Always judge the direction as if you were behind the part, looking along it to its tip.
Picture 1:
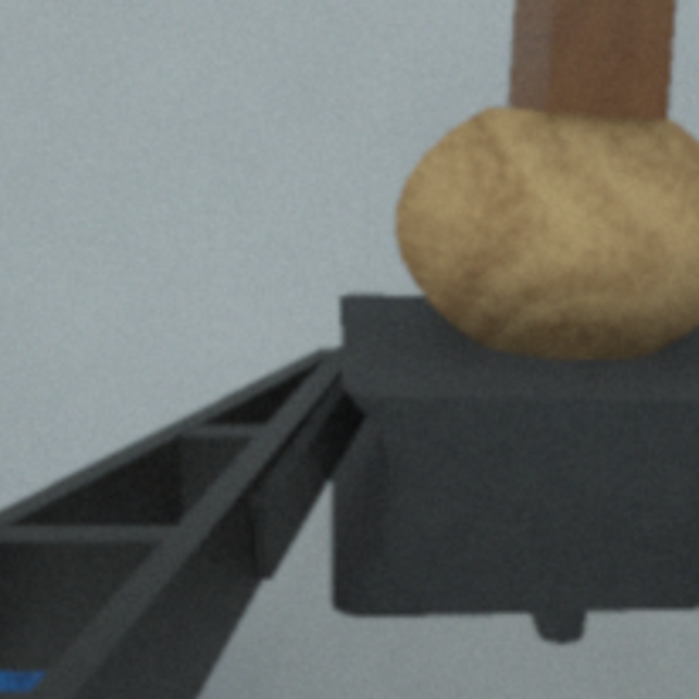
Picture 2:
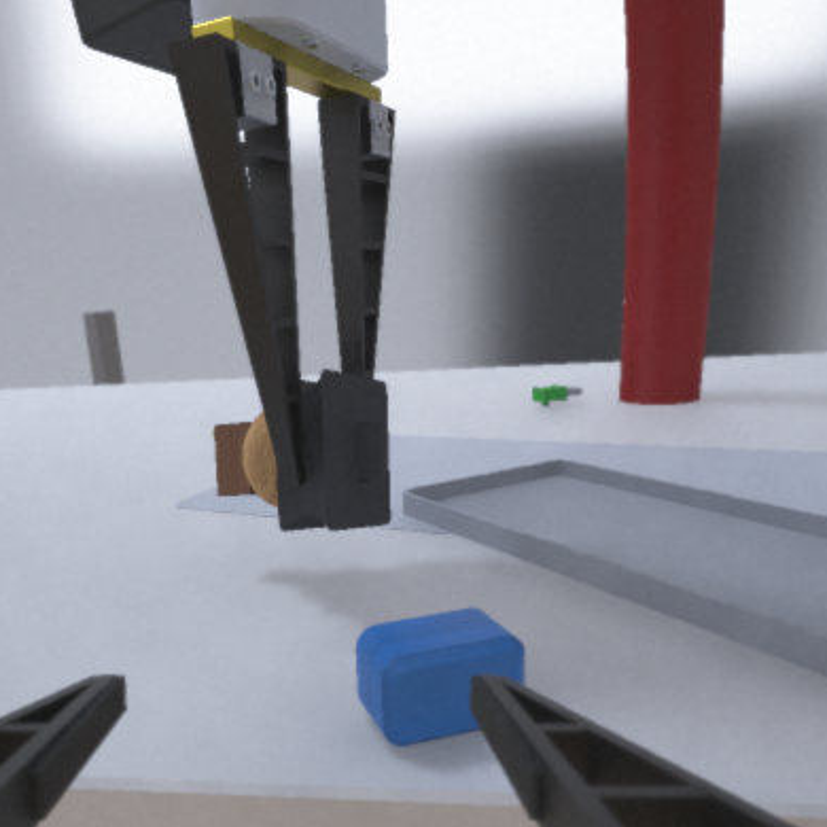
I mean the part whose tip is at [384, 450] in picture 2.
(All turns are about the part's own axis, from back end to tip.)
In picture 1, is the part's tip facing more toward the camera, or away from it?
away
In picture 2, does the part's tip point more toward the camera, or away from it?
toward
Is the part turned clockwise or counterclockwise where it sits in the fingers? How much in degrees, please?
counterclockwise, 13°
